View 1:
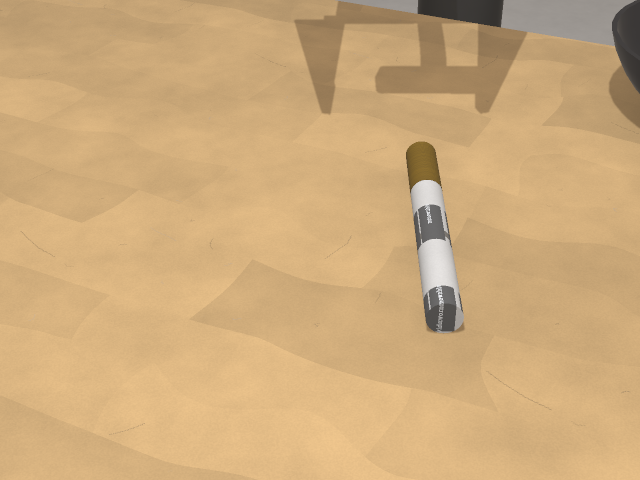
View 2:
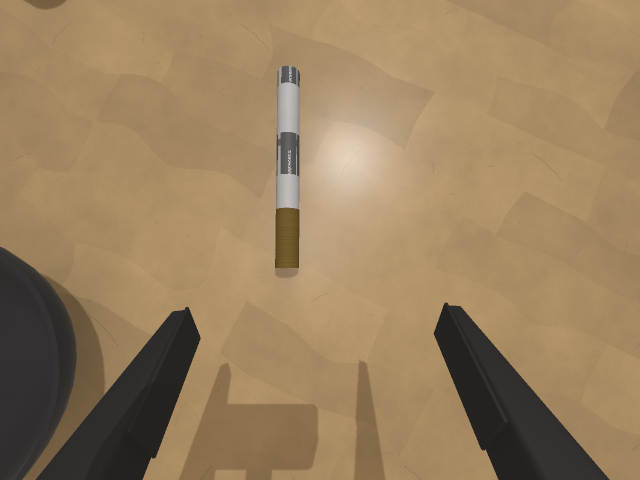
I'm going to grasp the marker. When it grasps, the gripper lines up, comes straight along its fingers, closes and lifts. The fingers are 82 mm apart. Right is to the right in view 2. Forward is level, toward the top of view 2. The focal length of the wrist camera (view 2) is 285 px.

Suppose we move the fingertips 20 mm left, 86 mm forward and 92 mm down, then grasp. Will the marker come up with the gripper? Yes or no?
Yes

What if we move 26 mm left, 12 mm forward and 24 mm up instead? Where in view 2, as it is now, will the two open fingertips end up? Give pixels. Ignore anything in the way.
(55, 293) and (377, 288)

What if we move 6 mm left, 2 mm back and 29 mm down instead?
(208, 314) and (396, 311)

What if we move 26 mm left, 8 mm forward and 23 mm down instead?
(157, 293) and (353, 290)

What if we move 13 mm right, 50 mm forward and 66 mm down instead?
(269, 212) and (409, 210)

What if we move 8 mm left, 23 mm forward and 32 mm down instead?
(208, 256) and (388, 253)

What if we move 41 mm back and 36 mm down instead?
(225, 399) and (408, 395)

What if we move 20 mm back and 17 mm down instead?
(212, 366) and (421, 362)

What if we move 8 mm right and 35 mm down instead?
(244, 307) and (422, 304)
